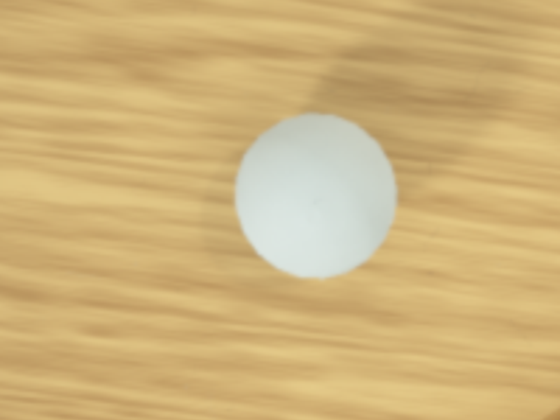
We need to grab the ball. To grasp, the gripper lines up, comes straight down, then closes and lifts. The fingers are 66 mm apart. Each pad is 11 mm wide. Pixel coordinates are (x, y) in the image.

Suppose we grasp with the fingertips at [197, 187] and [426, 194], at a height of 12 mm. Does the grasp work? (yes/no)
yes
